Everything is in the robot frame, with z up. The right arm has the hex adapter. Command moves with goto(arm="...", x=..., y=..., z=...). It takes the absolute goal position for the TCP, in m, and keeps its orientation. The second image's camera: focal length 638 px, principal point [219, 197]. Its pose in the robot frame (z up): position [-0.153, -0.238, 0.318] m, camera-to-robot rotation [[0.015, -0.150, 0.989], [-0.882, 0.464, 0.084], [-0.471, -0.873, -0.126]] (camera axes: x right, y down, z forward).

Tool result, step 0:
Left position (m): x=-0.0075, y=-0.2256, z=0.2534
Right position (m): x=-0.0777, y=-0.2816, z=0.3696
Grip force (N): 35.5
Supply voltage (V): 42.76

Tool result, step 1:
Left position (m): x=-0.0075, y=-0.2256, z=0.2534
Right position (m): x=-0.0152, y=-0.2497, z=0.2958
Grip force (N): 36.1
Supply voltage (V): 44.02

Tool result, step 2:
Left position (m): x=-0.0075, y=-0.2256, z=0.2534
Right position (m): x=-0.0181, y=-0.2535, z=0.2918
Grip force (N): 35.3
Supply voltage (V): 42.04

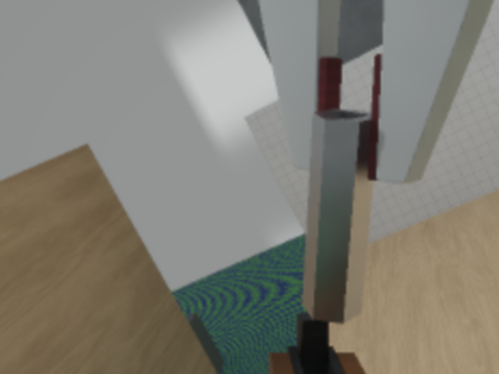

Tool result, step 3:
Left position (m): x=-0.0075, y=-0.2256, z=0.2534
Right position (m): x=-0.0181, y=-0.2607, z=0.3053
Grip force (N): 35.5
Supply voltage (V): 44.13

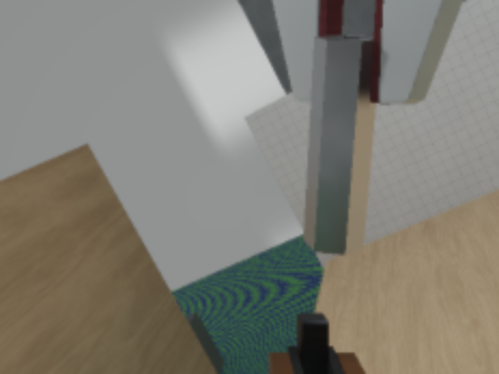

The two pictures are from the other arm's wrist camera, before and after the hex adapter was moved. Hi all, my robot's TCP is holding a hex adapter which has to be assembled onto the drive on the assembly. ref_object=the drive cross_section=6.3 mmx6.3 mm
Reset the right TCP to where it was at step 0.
goto(arm="right", x=-0.0777, y=-0.2816, z=0.3696)

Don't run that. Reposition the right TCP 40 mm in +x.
goto(arm="right", x=0.0219, y=-0.2607, z=0.3053)
